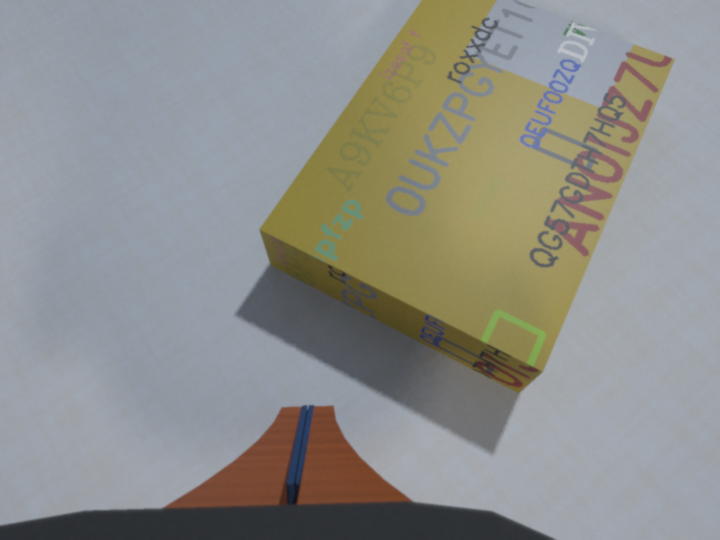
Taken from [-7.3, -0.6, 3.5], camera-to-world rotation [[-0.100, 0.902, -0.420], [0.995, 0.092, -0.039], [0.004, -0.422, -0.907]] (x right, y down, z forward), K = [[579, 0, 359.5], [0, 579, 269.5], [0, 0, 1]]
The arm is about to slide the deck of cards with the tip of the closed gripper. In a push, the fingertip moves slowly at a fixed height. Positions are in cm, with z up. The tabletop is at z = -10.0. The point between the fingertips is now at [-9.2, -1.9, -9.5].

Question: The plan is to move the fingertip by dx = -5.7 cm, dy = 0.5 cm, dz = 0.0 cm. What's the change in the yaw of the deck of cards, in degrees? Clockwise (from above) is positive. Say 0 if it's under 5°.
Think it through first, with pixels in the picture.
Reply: The push goes from [309, 439] to [359, 214].
In the picture, it goes mostly up.
The center of mass is at [476, 160]. Projected to the push's height, it's at [472, 171].
The push's line passes left of the center of mass.
Pushing up, left of the center of mass, turns it clockwise.
Answer: 16

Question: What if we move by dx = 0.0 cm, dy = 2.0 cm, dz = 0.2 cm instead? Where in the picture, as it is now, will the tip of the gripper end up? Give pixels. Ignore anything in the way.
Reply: [402, 447]
